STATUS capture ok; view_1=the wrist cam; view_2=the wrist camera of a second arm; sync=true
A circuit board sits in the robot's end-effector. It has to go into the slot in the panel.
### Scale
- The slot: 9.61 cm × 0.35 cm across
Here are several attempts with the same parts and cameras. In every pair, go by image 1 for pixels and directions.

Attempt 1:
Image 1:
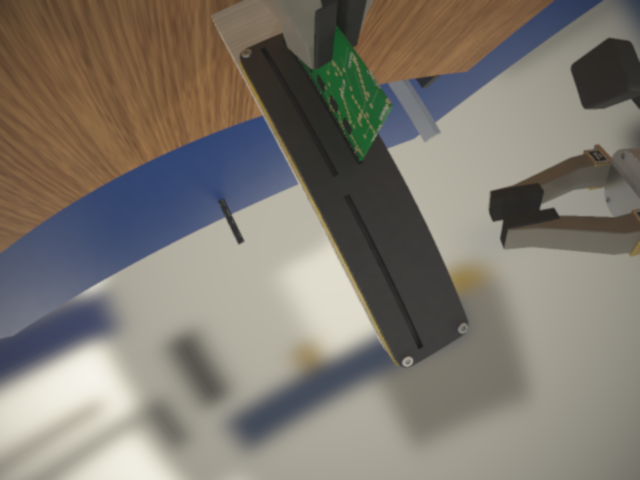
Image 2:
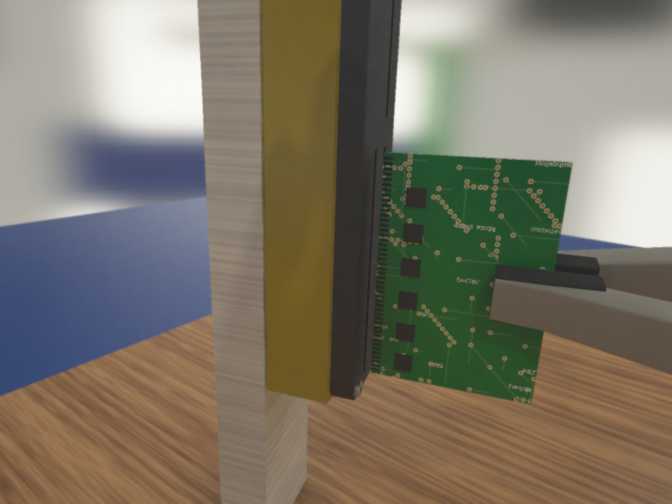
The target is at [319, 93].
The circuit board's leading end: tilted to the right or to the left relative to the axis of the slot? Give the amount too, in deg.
0.0°

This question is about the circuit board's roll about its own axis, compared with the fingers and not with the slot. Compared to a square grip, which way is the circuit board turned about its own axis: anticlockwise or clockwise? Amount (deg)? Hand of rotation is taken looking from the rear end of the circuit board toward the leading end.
12.4° clockwise

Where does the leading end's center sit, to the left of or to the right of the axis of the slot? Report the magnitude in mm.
0.1 mm right
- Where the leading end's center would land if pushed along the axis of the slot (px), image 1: [320, 93]
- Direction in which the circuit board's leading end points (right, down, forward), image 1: [-0.01, 0.00, 1.00]

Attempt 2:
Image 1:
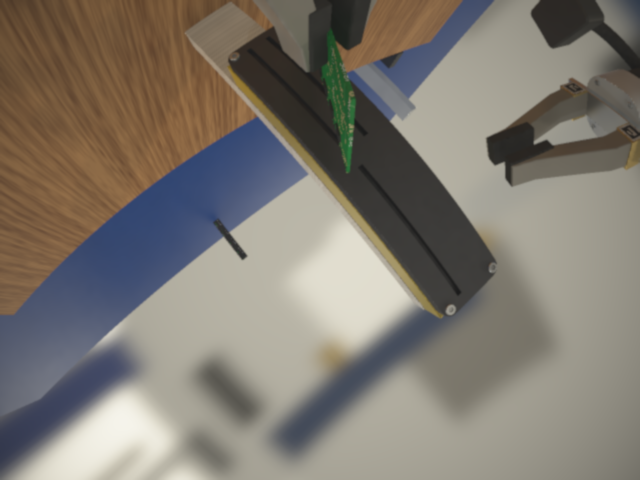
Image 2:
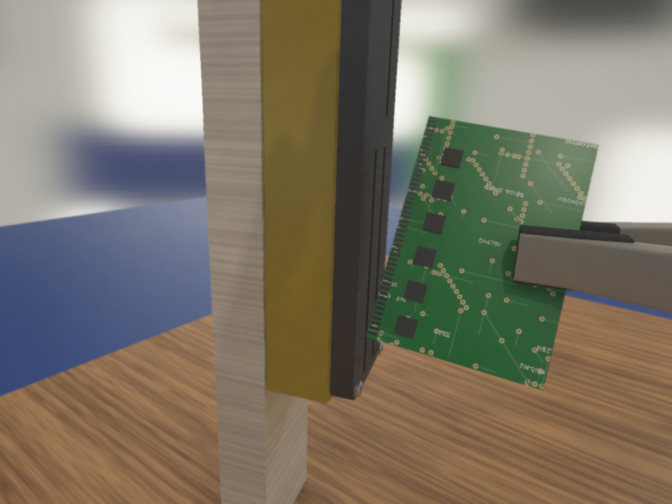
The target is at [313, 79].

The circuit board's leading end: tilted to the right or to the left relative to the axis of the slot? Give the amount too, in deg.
4.7° right

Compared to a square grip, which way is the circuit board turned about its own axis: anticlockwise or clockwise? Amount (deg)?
27.7° clockwise

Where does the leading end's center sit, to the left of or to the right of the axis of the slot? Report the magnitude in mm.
8.9 mm right
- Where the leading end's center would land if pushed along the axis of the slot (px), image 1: [327, 104]
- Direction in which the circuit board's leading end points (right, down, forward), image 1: [0.07, 0.11, 0.99]
